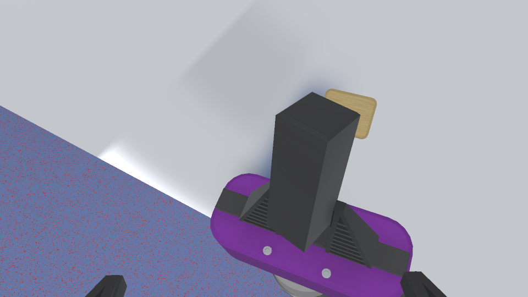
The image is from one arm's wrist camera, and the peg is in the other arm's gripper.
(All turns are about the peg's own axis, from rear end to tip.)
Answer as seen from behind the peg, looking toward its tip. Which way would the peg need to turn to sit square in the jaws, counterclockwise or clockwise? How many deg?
clockwise, 18.5°

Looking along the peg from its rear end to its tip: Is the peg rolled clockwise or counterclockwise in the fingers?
counterclockwise
